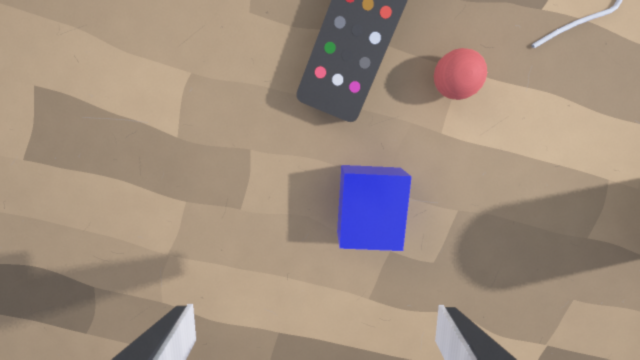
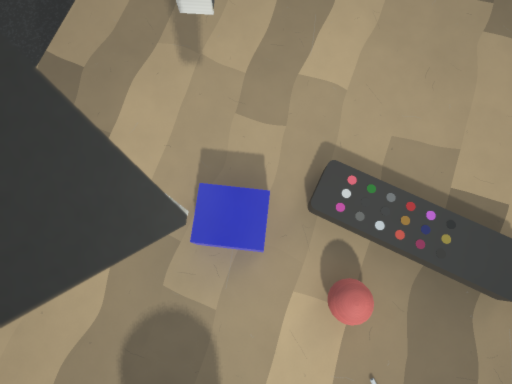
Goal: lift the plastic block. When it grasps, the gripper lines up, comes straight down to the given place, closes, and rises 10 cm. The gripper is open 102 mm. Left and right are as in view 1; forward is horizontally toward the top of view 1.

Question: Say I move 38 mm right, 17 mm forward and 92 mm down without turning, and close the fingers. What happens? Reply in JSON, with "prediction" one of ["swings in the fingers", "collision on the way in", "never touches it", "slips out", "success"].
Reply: {"prediction": "success"}

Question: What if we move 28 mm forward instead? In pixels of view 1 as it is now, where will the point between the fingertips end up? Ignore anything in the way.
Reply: (315, 261)

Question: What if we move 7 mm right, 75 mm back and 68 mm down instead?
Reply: (327, 355)

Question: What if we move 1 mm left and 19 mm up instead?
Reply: (312, 354)

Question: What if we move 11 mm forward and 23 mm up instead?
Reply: (315, 336)

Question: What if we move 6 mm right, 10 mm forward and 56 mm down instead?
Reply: (326, 245)

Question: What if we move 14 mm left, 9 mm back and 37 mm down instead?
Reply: (290, 293)

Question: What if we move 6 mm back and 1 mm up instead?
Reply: (316, 334)
